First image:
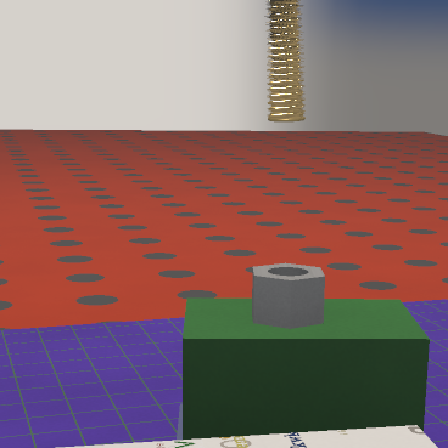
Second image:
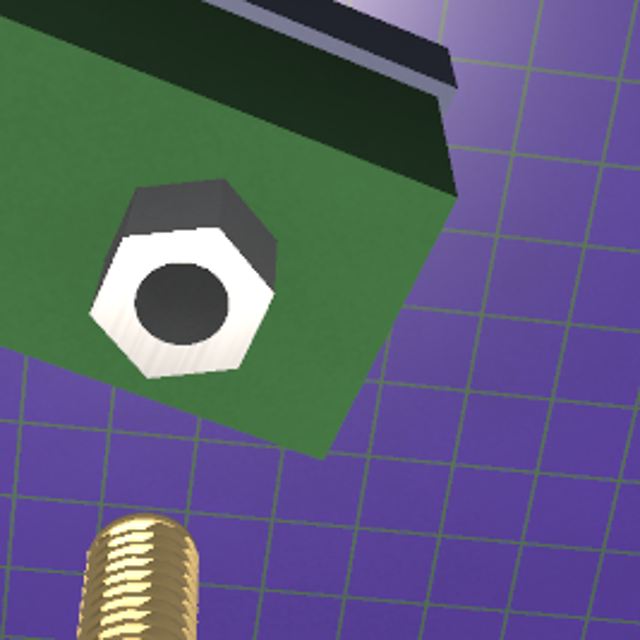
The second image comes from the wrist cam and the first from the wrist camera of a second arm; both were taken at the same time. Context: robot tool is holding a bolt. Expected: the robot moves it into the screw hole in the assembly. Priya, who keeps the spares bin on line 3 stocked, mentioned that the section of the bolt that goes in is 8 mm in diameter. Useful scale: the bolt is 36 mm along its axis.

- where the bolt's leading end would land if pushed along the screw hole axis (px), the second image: (181, 328)
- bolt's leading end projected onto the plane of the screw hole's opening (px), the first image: (283, 268)
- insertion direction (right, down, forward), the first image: [-0.03, 0.96, 0.27]
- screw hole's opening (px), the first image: (288, 271)

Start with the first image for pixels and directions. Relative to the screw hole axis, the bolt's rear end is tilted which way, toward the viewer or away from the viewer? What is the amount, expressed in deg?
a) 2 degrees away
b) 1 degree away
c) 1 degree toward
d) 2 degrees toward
d
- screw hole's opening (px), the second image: (182, 304)

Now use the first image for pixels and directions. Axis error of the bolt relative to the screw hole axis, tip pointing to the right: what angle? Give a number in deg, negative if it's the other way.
3
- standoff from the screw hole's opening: 31 mm
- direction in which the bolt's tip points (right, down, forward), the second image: [-0.11, -0.30, 0.95]
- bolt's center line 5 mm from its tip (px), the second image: (139, 604)
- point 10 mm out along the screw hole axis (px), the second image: (171, 364)
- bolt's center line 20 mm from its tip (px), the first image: (284, 17)

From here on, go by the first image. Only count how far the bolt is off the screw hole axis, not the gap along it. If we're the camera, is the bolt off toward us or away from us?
away from us

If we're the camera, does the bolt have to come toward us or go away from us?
toward us
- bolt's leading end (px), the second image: (143, 555)
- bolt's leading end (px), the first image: (286, 120)
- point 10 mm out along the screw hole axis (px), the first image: (289, 224)
